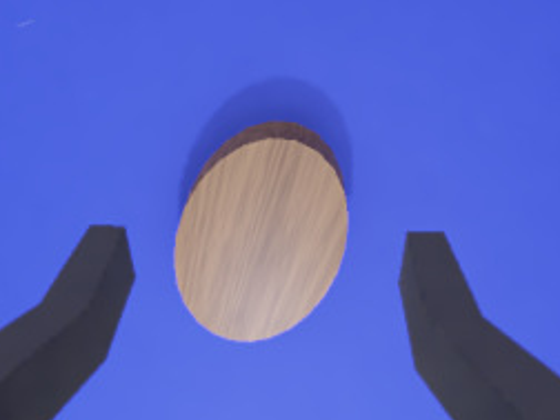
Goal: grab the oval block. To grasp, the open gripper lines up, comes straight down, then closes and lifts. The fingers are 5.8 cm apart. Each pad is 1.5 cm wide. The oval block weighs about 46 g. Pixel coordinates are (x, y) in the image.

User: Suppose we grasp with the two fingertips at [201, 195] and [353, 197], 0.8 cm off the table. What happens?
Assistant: A finger hits the oval block on the way in.
